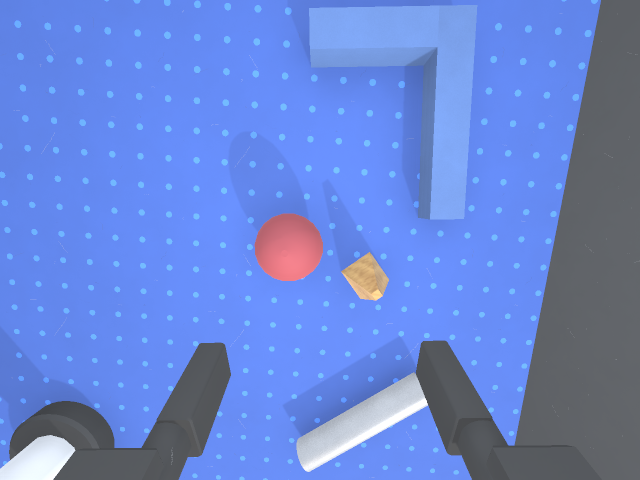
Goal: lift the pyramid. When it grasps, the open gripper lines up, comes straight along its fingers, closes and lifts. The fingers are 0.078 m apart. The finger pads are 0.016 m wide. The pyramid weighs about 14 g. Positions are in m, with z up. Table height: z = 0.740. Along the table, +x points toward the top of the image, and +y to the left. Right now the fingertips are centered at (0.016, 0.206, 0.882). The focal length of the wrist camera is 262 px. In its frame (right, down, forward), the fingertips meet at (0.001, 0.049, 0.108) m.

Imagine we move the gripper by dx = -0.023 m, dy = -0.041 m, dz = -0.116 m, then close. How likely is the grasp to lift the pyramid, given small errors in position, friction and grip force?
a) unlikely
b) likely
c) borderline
a

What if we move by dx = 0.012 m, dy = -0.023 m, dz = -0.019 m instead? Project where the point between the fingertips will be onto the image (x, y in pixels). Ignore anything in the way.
(370, 311)

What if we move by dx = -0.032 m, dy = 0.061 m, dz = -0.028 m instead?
(209, 382)
